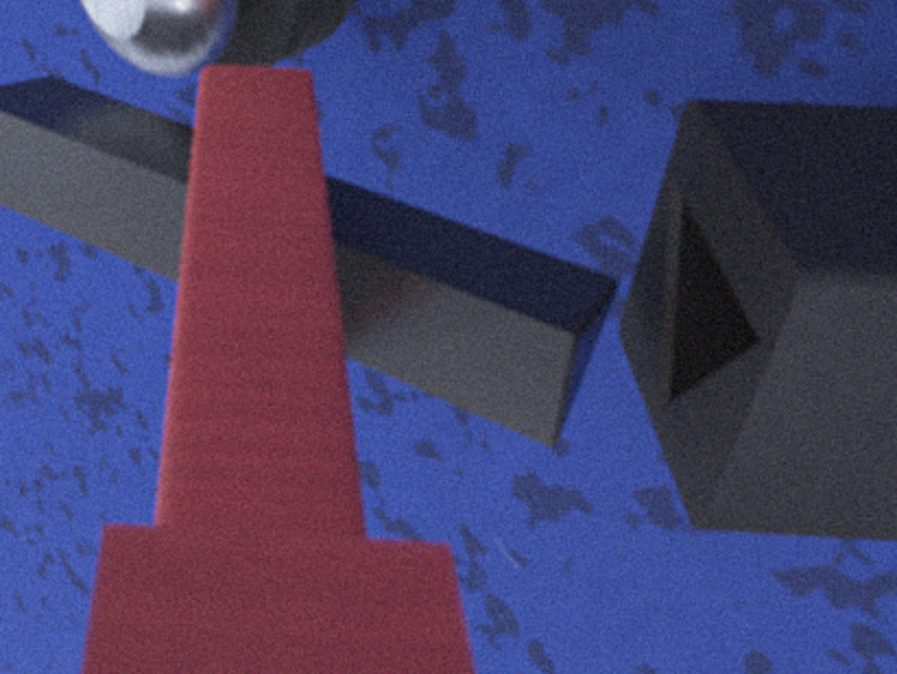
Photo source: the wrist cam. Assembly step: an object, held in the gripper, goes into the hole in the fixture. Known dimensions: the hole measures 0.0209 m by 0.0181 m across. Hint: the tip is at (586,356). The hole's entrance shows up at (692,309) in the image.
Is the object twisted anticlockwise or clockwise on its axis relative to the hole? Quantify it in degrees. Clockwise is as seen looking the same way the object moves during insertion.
18° anticlockwise
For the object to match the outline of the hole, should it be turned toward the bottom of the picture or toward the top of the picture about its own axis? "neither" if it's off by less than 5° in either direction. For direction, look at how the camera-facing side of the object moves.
down
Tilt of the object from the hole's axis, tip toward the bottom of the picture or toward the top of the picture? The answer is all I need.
down
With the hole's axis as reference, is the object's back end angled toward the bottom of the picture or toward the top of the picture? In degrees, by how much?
19° up
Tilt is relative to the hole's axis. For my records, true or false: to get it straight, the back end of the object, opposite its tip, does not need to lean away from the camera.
True
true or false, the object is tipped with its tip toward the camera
true
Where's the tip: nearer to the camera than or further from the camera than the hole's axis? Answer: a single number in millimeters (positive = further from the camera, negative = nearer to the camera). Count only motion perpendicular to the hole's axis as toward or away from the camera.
11
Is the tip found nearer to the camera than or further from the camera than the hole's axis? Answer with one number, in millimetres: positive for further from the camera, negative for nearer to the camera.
11
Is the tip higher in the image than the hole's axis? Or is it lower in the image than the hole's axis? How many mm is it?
5 mm lower
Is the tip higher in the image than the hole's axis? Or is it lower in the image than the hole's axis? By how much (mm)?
5 mm lower
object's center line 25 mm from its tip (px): (363,267)
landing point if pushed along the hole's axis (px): (650,359)
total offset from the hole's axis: 12 mm
